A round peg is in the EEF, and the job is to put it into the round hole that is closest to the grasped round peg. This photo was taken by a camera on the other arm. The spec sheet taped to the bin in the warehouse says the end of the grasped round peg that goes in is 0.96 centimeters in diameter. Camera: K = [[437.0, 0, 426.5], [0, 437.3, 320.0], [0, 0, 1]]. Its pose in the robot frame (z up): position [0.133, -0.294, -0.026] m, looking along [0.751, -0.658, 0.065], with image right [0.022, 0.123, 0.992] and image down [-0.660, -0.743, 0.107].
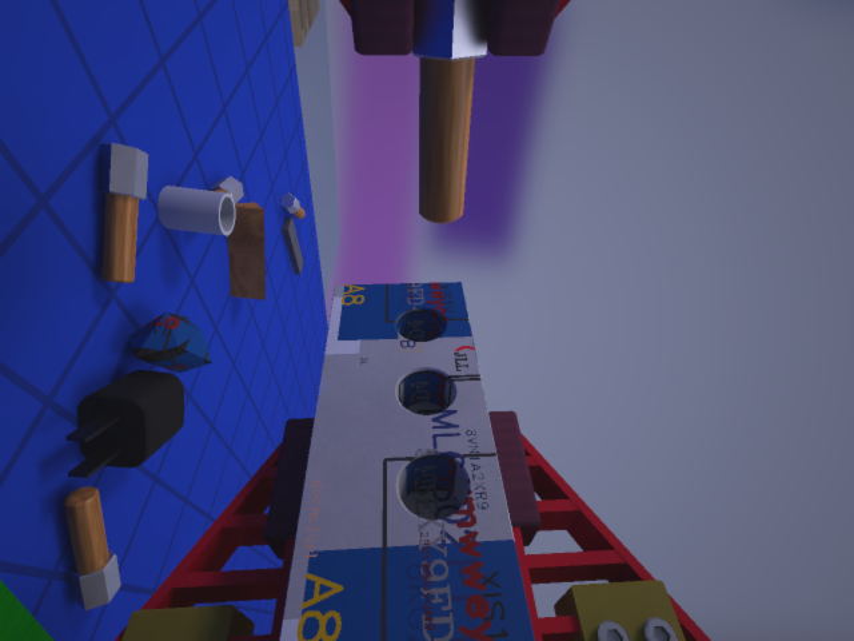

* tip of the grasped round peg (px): (440, 214)
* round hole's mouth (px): (420, 323)
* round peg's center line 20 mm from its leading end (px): (444, 117)
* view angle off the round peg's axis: 62 degrees
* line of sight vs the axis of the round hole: 48 degrees
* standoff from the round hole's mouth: 29 mm
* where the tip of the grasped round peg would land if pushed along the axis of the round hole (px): (436, 314)
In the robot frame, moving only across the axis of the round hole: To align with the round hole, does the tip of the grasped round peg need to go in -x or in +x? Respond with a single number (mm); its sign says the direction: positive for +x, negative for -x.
-4
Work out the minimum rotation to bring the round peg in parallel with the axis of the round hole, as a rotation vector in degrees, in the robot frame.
[0, 0, 0]
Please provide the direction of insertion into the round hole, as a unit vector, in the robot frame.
[0.00, -0.99, 0.11]
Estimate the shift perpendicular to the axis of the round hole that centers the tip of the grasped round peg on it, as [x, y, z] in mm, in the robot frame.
[-3.9, -0.4, -4.0]
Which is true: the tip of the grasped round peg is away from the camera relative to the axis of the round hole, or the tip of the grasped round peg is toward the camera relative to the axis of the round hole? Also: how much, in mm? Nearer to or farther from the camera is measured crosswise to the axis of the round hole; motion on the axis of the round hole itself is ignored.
away, 4 mm
